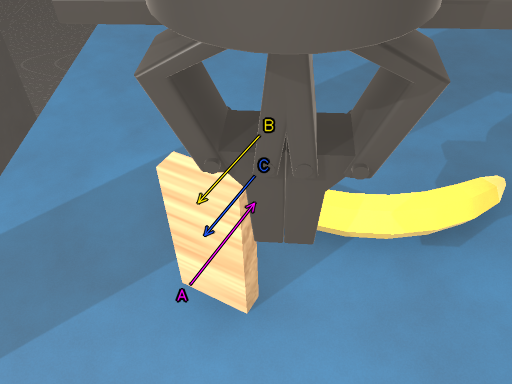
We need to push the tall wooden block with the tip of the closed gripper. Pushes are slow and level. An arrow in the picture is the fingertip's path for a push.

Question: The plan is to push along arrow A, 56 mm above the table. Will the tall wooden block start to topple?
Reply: Yes.
